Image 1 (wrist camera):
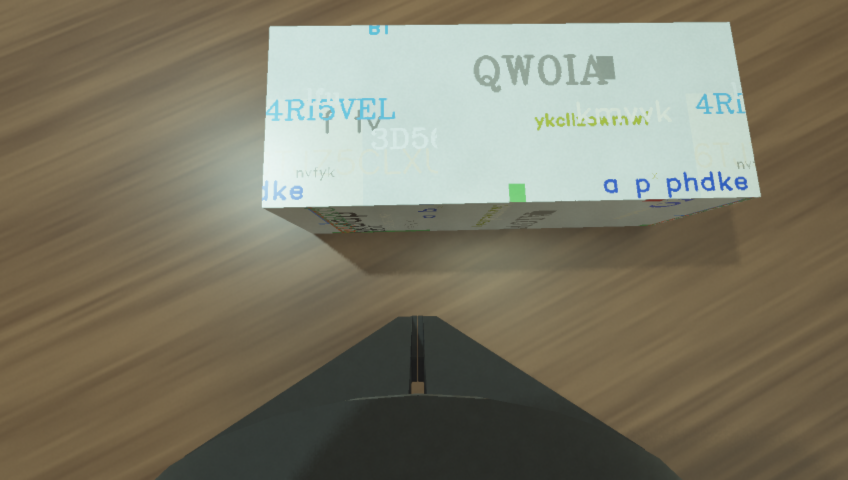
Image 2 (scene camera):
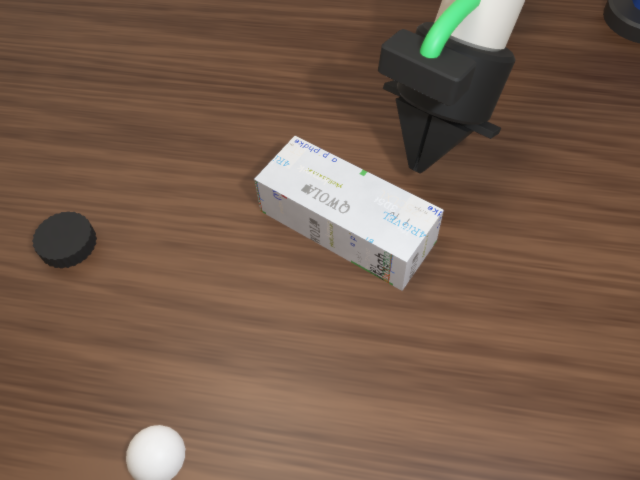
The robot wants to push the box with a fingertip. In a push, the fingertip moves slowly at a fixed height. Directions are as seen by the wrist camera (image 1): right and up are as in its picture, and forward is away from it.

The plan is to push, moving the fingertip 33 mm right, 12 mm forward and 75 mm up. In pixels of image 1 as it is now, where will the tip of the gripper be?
(510, 110)

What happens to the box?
It slides along with almost no turn.
